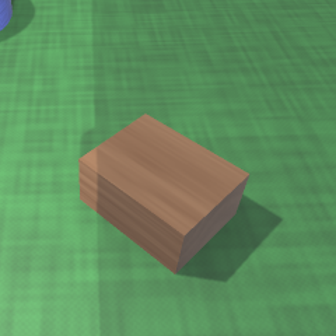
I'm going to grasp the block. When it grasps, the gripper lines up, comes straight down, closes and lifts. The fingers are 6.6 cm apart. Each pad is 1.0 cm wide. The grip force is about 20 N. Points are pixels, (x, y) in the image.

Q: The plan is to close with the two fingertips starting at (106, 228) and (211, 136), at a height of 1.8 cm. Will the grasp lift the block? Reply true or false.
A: true
